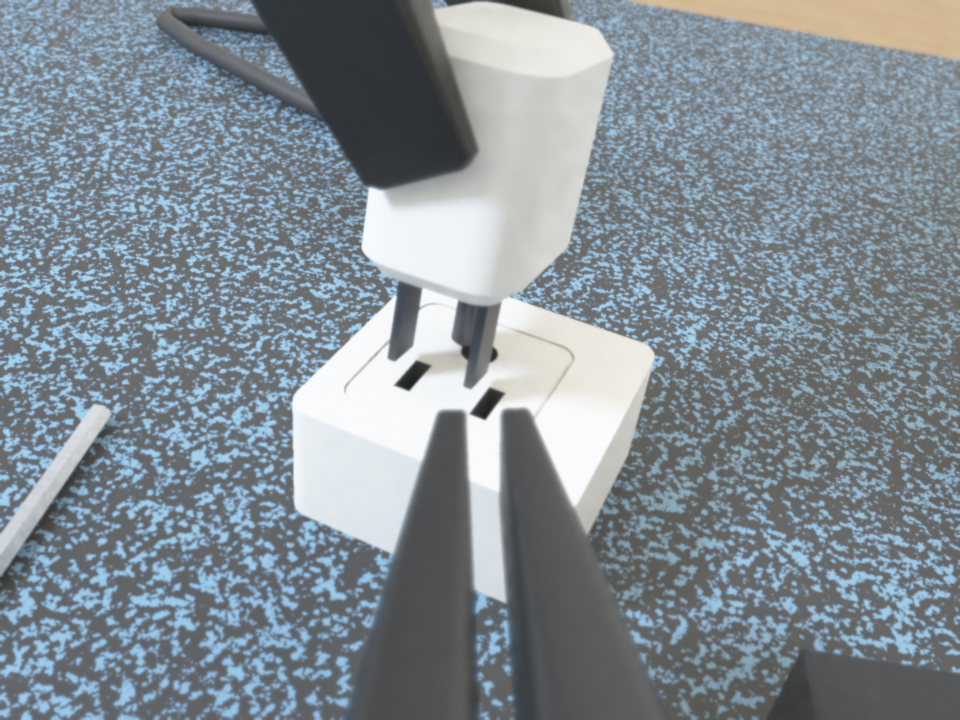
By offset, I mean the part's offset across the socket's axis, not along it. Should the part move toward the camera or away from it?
toward
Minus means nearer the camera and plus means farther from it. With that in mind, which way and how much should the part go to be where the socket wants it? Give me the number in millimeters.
-2 mm
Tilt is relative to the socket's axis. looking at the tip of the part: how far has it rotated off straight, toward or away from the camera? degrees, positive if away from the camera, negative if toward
-9°
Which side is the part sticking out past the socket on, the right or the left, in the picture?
left
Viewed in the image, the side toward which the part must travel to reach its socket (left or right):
Right
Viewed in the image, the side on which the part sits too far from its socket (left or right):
Left
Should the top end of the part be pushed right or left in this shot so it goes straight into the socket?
Left.
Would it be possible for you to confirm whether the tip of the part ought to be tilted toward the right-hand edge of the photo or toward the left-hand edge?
It ought to be tilted toward the right-hand edge.
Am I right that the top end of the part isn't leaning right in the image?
No
